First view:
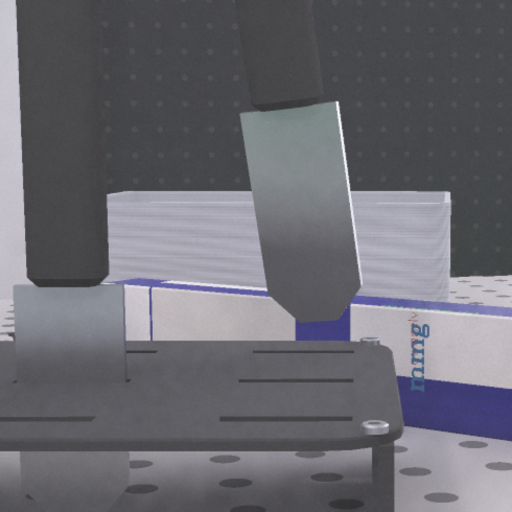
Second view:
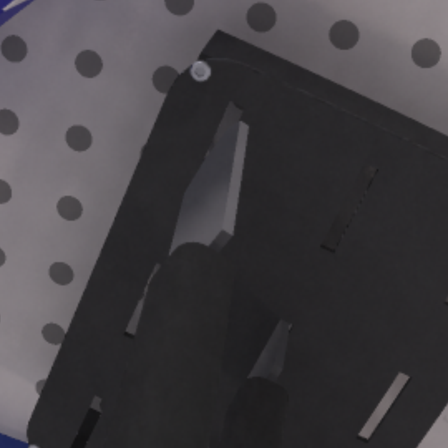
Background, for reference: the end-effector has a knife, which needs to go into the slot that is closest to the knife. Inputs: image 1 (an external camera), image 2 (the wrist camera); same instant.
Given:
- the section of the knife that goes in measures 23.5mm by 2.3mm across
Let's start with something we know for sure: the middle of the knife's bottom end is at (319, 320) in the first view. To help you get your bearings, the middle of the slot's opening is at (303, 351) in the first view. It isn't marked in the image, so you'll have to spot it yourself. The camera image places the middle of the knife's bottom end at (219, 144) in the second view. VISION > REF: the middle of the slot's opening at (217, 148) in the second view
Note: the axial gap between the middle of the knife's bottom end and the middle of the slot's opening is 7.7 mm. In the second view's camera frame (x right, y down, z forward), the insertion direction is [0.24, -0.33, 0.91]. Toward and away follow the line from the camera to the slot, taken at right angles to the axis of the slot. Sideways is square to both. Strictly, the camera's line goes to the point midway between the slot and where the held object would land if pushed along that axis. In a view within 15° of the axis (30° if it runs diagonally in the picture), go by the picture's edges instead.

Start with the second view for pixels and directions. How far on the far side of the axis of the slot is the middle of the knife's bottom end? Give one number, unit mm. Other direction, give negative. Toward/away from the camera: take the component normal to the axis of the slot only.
-4
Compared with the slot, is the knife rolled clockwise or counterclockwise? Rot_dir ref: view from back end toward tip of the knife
clockwise
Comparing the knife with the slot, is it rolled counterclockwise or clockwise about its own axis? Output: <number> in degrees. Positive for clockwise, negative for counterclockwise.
11
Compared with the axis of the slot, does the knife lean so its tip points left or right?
left
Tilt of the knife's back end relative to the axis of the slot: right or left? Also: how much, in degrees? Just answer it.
right, 6°
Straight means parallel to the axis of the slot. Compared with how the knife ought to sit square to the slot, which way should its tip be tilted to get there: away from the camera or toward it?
Away from the camera
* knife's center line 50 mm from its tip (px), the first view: (290, 117)
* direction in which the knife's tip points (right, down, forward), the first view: [0.13, 0.96, 0.24]
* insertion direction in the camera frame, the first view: [0.00, 0.99, 0.14]
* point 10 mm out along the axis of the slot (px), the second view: (211, 162)
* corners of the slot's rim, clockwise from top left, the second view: (230, 101), (244, 107), (204, 194), (190, 188)
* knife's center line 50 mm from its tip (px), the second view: (194, 266)
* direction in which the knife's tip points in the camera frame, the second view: [0.18, -0.48, 0.86]
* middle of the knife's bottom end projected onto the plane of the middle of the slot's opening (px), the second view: (223, 134)
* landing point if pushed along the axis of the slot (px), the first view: (319, 351)
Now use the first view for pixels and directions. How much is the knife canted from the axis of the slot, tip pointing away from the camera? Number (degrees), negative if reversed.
6
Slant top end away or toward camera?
away
